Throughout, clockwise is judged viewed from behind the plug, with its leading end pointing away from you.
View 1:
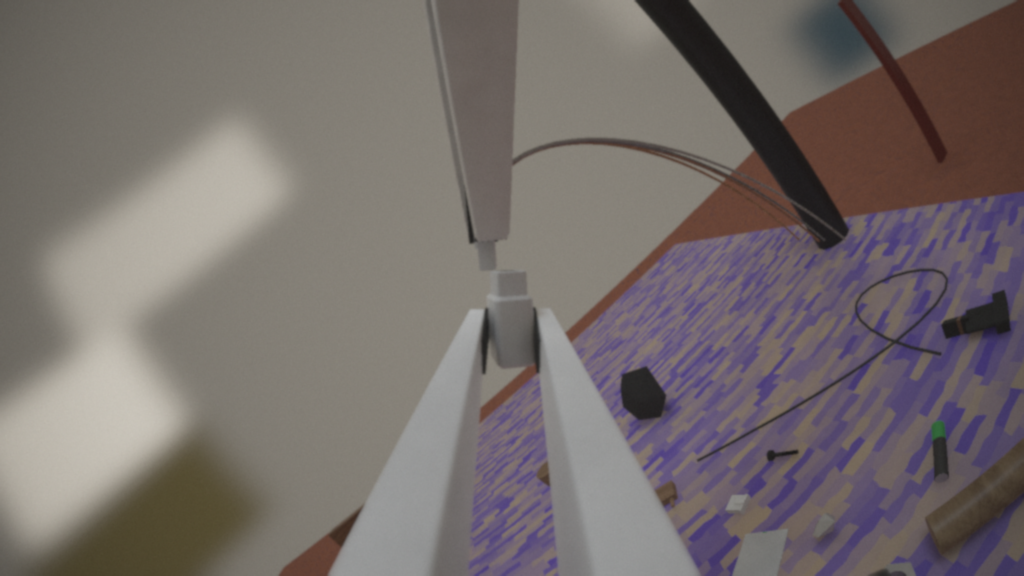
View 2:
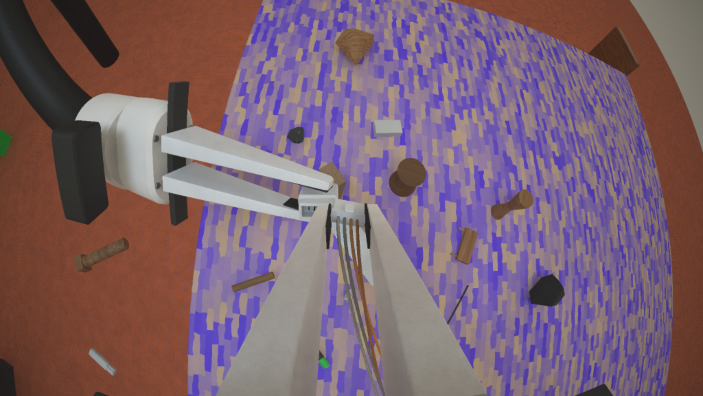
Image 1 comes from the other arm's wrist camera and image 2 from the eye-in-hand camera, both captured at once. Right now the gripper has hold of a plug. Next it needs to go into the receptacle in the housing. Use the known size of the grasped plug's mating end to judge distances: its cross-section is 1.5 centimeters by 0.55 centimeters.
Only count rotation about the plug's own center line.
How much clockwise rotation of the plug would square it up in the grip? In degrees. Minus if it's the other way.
-12
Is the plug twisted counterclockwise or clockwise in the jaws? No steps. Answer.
Clockwise
